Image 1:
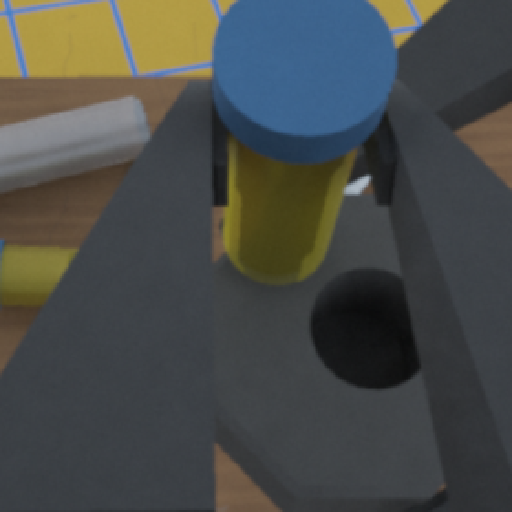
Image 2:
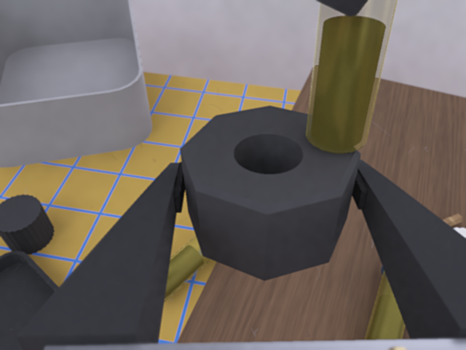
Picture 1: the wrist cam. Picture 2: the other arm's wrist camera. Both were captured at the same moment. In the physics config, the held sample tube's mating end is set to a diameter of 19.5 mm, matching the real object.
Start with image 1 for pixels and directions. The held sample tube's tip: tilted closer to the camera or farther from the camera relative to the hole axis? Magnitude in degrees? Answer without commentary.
0°

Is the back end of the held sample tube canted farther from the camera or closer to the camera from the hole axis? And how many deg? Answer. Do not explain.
0°

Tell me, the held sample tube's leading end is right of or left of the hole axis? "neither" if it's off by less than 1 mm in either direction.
left

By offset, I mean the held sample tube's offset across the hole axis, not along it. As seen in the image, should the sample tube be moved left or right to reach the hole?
Right

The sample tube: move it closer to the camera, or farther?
Closer
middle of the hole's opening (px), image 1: [371, 327]
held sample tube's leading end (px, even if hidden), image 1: [275, 236]
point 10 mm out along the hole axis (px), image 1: [379, 311]
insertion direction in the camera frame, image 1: [0.00, 0.46, 0.89]
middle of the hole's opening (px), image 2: [268, 152]
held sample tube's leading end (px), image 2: [335, 138]
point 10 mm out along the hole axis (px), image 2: [269, 125]
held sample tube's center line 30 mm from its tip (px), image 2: [350, 49]
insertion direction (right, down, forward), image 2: [0.02, 0.78, 0.62]
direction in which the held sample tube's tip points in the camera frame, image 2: [0.02, 0.78, 0.62]
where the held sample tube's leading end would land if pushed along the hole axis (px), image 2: [335, 139]
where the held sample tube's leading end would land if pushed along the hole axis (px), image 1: [275, 236]
